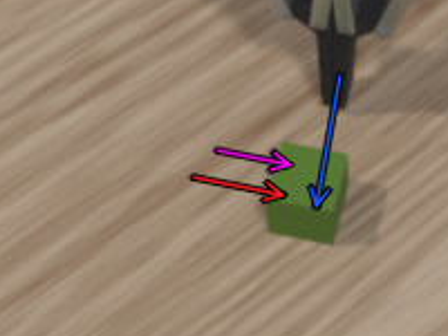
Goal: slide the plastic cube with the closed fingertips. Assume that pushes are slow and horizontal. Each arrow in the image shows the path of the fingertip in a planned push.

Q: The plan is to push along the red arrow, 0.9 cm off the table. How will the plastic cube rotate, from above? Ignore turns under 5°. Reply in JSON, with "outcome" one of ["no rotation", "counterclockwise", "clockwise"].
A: {"outcome": "no rotation"}
